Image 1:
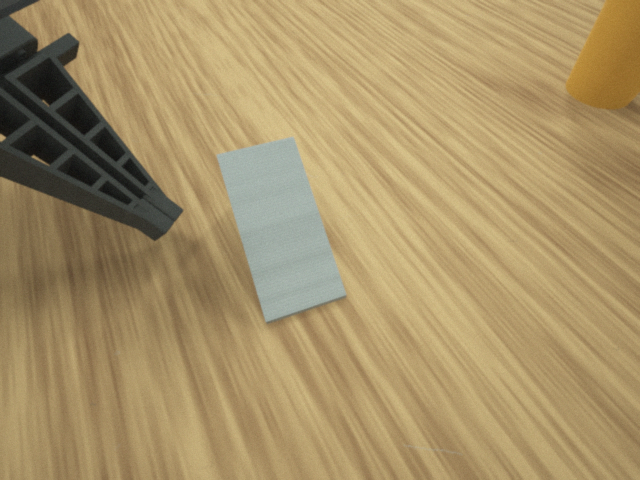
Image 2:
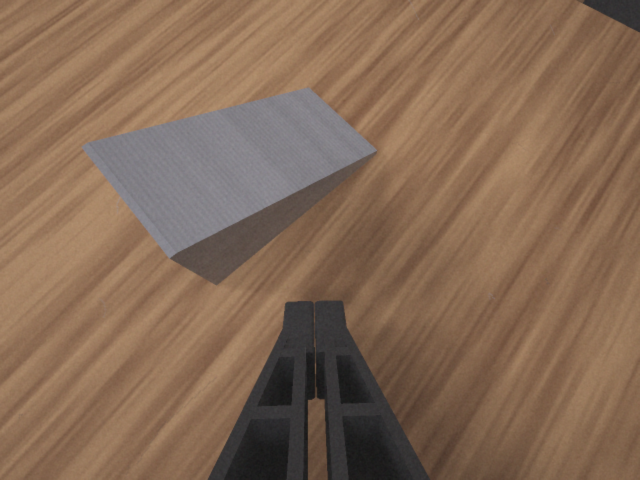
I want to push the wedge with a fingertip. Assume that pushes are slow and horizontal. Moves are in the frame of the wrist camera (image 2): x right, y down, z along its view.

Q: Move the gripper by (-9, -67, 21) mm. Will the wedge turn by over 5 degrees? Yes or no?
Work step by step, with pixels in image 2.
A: The push goes from (314, 324) to (290, 121).
In image 2, it goes mostly up.
The center of mass is at (236, 180).
The push's line passes right of the center of mass.
Pushing up, right of the center of mass, turns it counterclockwise.
Answer: Yes
